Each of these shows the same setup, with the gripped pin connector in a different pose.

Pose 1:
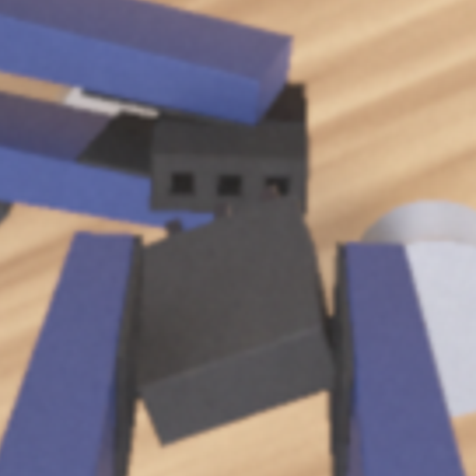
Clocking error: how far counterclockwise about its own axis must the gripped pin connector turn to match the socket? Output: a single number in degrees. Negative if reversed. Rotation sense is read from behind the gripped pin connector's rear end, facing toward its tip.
-21
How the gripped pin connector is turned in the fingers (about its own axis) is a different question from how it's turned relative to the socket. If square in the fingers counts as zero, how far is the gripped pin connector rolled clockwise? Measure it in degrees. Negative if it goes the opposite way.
-21
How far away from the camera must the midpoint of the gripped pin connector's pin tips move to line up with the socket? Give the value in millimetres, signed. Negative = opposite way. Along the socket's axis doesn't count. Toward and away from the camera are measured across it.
2
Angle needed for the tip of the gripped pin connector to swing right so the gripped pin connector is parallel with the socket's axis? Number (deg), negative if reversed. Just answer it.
4
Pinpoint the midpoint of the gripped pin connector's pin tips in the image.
(222, 209)
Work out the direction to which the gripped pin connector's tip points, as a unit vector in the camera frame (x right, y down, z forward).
[-0.07, -0.30, 0.95]

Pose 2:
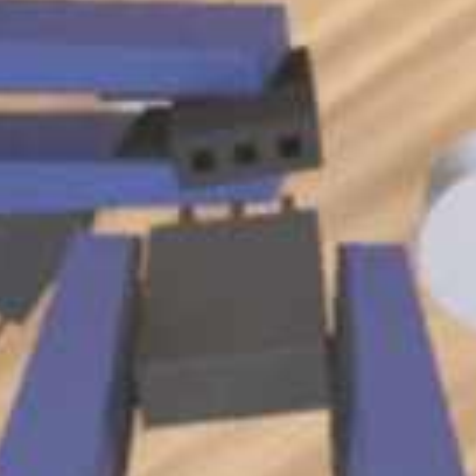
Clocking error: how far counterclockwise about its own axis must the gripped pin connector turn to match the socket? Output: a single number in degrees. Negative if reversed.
3
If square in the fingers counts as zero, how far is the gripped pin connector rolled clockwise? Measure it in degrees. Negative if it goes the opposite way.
-9
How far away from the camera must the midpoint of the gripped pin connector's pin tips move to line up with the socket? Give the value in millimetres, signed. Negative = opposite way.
5
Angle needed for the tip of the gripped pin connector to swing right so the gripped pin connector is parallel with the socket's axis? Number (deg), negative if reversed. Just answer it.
0
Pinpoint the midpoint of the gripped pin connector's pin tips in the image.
(237, 206)
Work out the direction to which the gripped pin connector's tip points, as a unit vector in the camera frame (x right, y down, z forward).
[-0.01, -0.31, 0.95]

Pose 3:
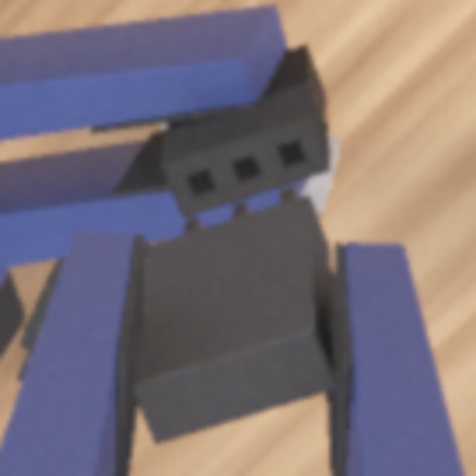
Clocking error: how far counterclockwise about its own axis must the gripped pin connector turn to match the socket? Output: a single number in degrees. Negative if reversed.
0
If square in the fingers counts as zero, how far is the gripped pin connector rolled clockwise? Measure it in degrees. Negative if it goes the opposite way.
-22
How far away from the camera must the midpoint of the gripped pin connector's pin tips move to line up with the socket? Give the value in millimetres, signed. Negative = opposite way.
0
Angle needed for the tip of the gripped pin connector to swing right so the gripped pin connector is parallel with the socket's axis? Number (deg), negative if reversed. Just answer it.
0
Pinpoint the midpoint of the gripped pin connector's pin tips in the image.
(242, 209)
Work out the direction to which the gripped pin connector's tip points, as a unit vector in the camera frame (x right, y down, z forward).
[0.01, -0.30, 0.96]
